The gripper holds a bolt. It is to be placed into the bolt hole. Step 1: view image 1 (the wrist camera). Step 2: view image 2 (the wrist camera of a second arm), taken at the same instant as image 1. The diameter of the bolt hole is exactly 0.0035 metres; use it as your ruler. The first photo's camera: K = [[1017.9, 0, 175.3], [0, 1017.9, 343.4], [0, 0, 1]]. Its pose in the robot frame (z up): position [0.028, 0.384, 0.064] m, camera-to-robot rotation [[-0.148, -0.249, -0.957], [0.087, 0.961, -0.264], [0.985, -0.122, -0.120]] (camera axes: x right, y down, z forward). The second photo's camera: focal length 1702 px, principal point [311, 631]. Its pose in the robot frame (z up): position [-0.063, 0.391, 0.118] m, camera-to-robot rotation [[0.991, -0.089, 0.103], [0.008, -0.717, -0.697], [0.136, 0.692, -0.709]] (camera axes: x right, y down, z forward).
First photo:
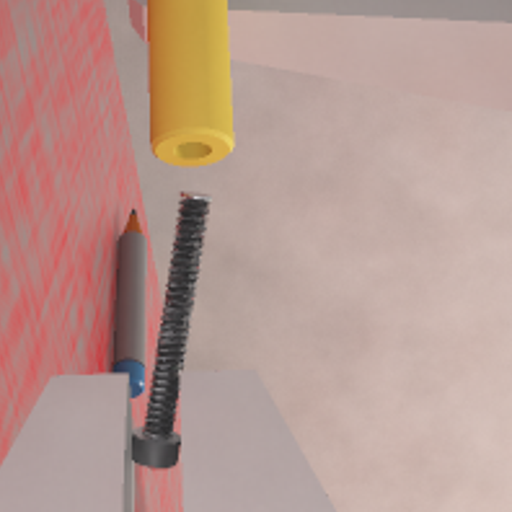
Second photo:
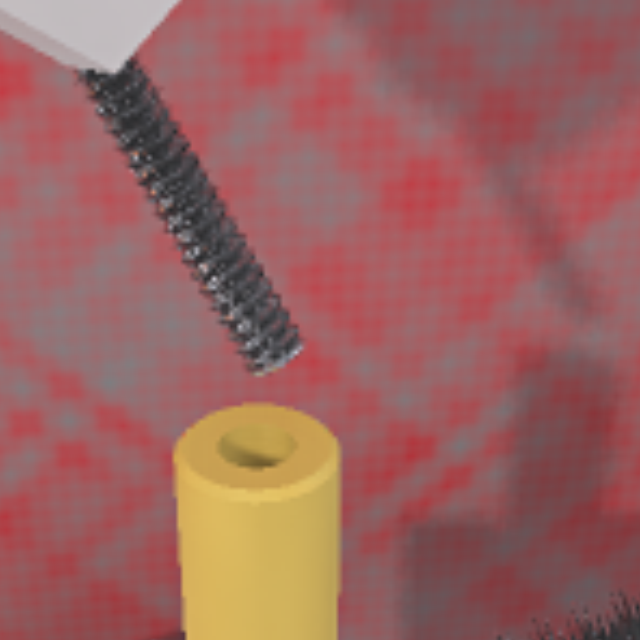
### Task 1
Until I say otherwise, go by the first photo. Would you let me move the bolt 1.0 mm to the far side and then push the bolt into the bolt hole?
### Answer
No. Swing the bolt's tail end 11 degrees right and 29 degrees to the near side, pivoting on its tip. Then make that move, and push it straight in.
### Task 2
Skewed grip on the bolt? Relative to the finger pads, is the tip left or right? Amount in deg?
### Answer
11 degrees right
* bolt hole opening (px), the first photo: [192, 150]
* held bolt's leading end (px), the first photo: [196, 194]
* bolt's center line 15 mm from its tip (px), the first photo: [170, 354]
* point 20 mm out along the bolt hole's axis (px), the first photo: [200, 363]
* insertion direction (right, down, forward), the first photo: [-0.03, -0.97, 0.26]
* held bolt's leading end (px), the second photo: [278, 359]
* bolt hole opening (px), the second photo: [256, 445]
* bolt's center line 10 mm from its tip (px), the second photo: [159, 156]
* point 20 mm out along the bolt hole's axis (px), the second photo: [245, 9]
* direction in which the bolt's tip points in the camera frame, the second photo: [0.48, 0.77, 0.42]
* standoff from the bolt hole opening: 4.7 mm
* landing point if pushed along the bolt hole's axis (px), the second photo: [279, 448]
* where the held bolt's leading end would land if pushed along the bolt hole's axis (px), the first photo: [194, 145]
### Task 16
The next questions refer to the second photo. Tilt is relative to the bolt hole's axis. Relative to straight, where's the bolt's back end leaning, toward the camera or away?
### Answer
It's leaning away from the camera.
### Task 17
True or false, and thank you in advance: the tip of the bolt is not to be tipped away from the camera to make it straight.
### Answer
False
